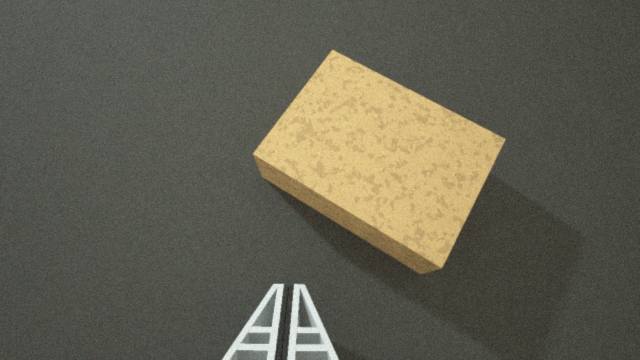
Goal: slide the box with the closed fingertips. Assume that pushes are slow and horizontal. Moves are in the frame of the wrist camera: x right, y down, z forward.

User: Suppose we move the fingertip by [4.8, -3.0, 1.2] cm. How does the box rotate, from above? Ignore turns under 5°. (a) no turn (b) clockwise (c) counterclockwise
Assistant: c
